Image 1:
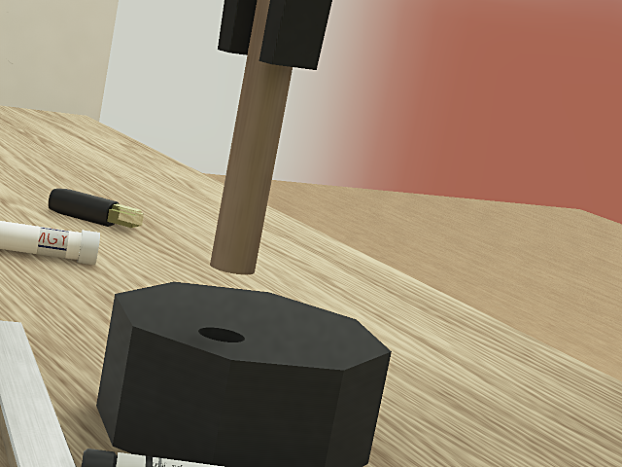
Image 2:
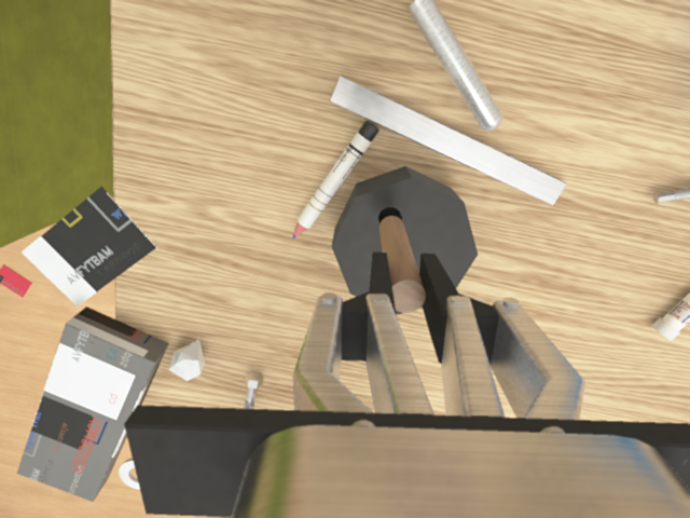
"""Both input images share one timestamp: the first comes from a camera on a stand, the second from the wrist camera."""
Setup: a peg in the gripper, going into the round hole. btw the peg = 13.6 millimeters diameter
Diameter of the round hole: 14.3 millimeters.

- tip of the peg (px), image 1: (232, 268)
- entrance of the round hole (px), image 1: (221, 334)
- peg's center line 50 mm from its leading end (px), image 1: (262, 102)
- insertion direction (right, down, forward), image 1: [-0.19, 0.96, 0.18]
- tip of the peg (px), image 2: (391, 227)
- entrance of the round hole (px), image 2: (390, 218)
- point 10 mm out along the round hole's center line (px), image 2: (391, 223)
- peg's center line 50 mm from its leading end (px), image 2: (399, 263)
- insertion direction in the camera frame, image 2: [0.03, -0.38, 0.92]
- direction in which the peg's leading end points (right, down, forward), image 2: [0.03, -0.38, 0.92]
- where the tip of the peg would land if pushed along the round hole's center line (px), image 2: (389, 216)
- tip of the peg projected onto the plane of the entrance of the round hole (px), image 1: (220, 335)
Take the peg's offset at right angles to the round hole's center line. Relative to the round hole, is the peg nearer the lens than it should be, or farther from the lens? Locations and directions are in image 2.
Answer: Nearer
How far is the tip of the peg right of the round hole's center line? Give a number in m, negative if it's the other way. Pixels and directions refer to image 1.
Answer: -0.0004
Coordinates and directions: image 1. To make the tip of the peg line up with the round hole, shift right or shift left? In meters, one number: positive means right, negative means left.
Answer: +0.0004
